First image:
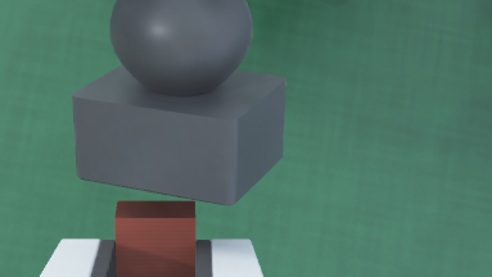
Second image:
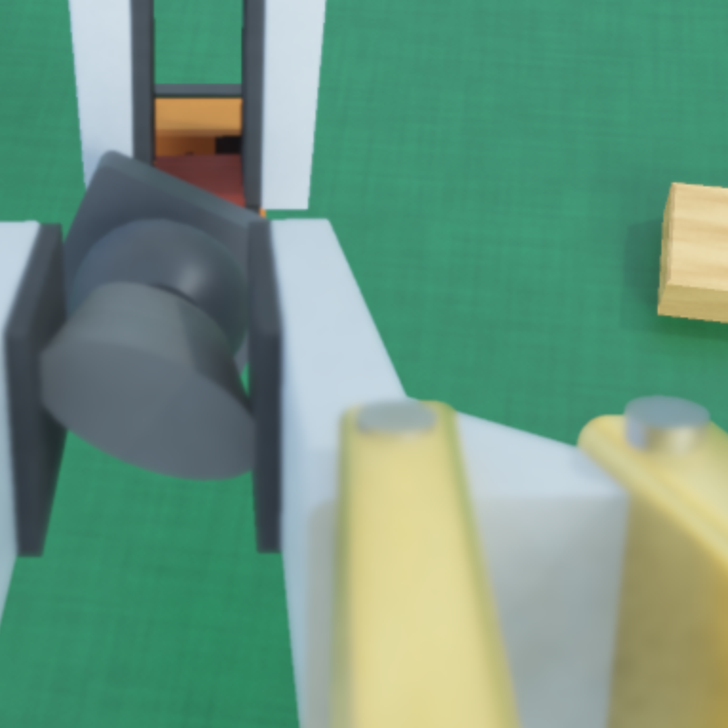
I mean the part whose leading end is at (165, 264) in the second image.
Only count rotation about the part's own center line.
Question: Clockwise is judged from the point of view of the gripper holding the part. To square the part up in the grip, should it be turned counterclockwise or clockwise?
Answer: counterclockwise

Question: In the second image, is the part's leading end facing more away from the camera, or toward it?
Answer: away
